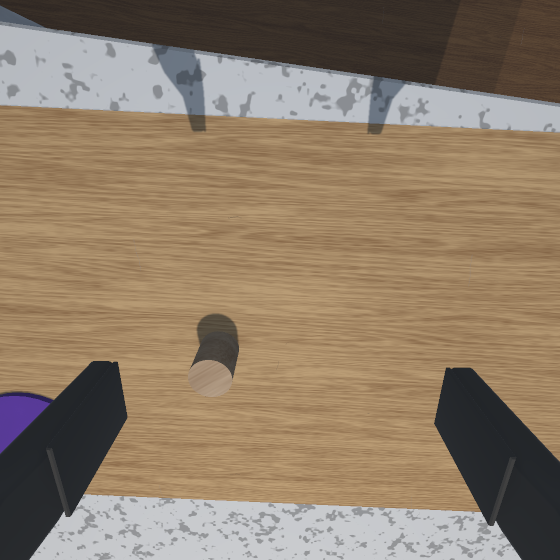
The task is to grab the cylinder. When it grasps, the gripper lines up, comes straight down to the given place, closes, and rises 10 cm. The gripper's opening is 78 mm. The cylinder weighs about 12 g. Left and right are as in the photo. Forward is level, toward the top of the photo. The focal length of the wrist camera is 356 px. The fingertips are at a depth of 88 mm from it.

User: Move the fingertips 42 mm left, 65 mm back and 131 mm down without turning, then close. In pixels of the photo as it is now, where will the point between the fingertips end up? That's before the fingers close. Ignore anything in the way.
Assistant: [218, 343]

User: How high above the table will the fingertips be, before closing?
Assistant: 13 mm

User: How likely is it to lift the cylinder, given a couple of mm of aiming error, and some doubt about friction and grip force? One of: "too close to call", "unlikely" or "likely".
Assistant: too close to call
